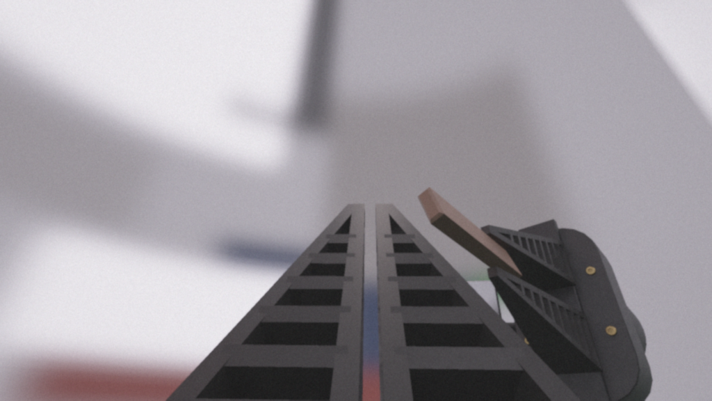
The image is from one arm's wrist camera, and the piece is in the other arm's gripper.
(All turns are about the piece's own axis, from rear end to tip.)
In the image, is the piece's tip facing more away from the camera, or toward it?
toward

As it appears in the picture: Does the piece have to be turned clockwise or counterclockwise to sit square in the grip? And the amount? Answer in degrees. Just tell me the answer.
20.0° clockwise
